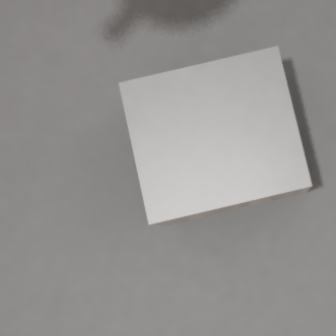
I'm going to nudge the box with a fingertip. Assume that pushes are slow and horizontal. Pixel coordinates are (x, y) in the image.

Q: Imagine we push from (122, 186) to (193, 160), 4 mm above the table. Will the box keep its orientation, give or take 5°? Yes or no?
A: Yes
